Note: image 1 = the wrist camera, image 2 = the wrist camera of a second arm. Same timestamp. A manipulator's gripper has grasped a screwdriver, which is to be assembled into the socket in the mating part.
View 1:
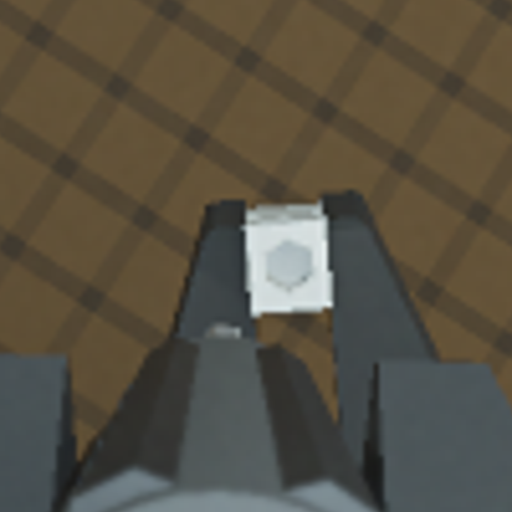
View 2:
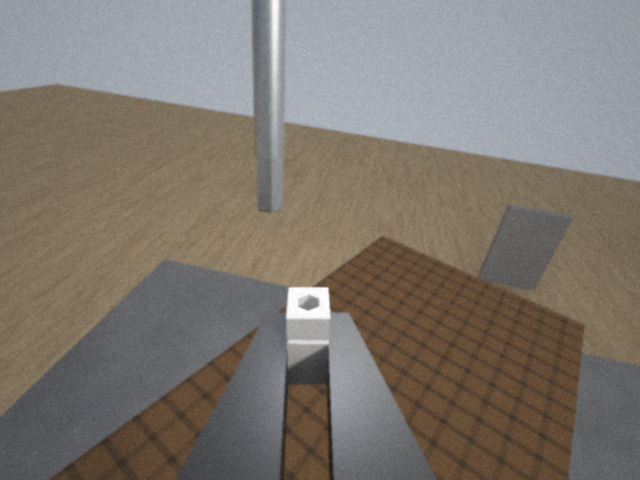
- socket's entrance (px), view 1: (288, 266)
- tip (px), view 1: (222, 346)
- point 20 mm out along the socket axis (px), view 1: (288, 288)
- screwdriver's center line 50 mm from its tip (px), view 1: (221, 397)
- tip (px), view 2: (269, 208)
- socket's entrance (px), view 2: (308, 301)
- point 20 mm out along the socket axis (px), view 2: (308, 226)
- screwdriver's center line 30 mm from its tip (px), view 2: (268, 23)
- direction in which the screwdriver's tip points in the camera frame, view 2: [-0.05, 0.90, 0.43]
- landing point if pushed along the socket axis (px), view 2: (274, 314)
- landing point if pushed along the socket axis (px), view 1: (229, 311)
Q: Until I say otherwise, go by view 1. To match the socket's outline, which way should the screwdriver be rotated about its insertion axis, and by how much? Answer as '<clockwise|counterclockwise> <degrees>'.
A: clockwise 14
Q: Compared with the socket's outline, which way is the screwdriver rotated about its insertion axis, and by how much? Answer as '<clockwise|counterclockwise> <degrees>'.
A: counterclockwise 14
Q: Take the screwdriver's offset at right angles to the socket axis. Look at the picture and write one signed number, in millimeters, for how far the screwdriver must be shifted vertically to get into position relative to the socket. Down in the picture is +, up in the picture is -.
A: -5.3 mm
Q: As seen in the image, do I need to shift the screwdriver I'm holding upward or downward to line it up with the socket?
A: upward
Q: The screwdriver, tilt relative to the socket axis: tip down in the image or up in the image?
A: down
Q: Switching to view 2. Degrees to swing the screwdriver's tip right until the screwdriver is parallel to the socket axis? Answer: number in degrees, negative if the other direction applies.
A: 2
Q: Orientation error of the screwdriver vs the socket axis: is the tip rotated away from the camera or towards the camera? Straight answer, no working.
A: towards
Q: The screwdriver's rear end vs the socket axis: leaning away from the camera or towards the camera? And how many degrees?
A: away, 4°
